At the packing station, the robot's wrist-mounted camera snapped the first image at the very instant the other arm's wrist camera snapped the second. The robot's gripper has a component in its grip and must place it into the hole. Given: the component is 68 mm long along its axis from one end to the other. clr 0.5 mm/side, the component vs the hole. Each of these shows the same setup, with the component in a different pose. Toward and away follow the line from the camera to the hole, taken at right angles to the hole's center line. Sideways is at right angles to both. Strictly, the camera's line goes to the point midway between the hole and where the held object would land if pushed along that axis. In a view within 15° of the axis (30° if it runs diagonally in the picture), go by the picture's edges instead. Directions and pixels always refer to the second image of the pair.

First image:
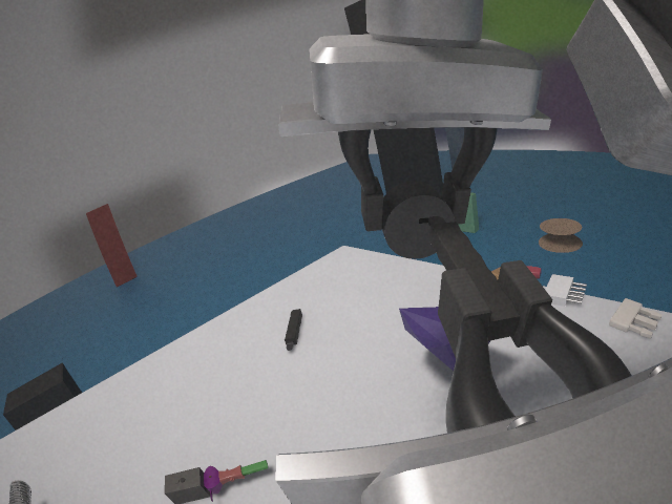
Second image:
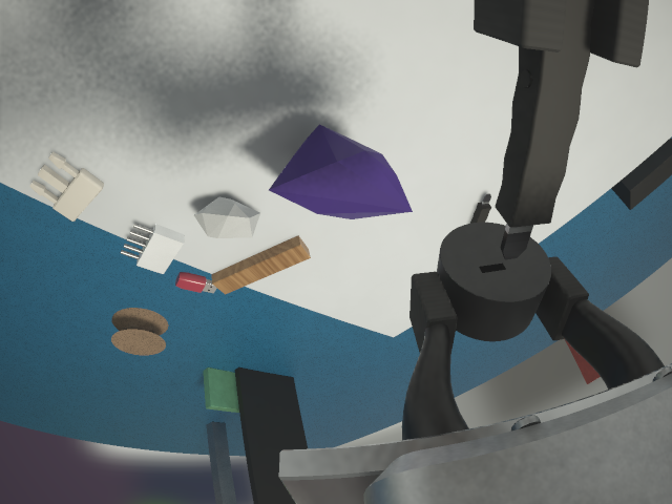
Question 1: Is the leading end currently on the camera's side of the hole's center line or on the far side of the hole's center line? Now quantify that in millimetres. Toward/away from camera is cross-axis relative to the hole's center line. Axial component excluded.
5.0 mm to the camera's side
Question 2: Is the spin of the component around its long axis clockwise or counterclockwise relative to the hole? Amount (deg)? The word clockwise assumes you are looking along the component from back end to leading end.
0 degrees
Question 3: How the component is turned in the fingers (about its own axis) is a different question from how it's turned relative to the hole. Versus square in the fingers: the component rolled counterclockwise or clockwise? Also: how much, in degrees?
0 degrees
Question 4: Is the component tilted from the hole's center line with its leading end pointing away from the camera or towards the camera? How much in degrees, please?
0 degrees
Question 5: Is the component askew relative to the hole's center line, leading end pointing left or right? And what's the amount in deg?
0 degrees
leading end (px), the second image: (510, 257)
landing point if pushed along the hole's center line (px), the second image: (501, 284)
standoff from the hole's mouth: 9.3 mm

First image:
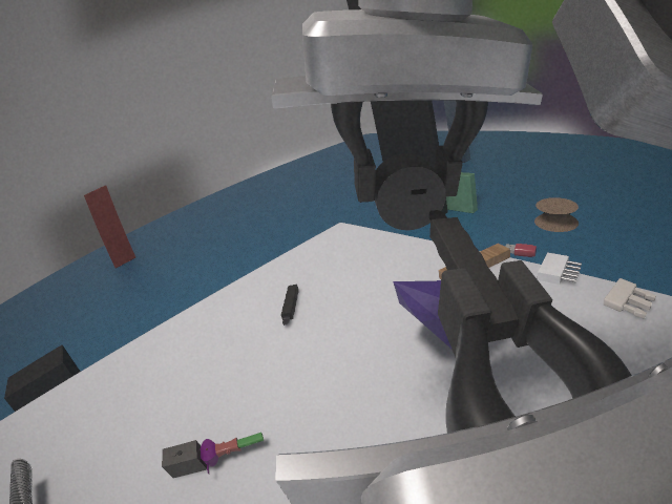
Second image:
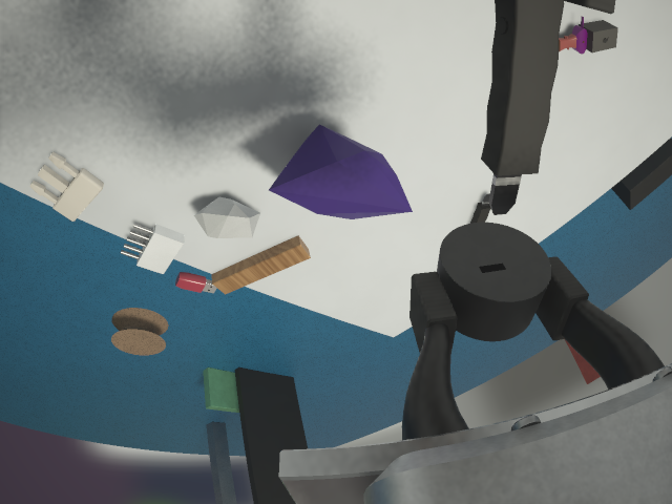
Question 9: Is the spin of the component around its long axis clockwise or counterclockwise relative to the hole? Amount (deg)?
0 degrees
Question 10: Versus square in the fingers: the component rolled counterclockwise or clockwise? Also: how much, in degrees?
0 degrees
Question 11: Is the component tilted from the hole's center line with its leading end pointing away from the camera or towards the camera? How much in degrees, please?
0 degrees
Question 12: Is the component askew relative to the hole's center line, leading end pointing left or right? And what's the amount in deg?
0 degrees
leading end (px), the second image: (499, 213)
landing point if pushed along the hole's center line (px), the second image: (486, 267)
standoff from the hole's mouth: 18.0 mm

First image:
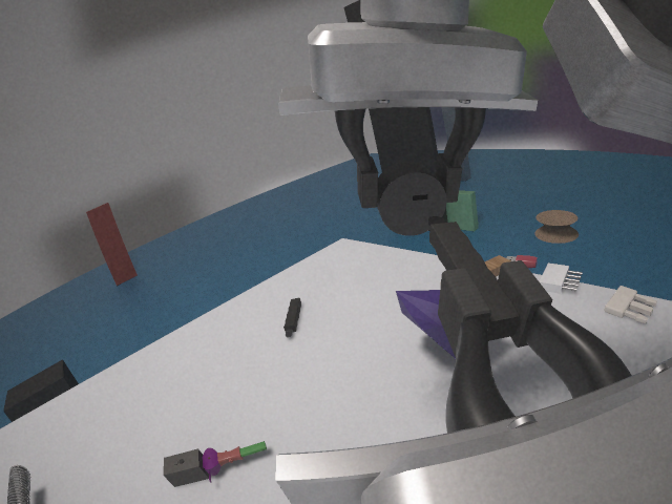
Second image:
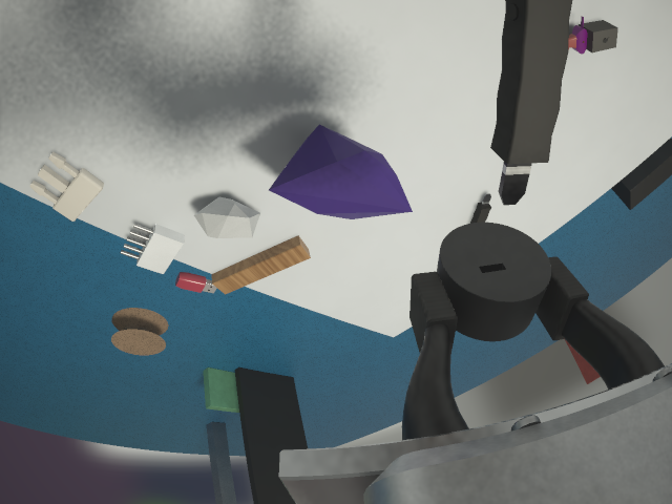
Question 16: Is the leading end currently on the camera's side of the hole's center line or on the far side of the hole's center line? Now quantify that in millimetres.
0.0 mm
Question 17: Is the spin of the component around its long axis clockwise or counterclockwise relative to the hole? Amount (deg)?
0 degrees
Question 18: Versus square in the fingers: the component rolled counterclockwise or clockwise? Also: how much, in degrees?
0 degrees
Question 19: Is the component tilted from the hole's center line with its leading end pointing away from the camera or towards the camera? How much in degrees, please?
0 degrees
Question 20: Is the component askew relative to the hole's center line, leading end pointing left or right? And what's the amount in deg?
0 degrees
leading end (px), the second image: (509, 203)
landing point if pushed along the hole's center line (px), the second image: (492, 268)
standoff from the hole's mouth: 21.0 mm
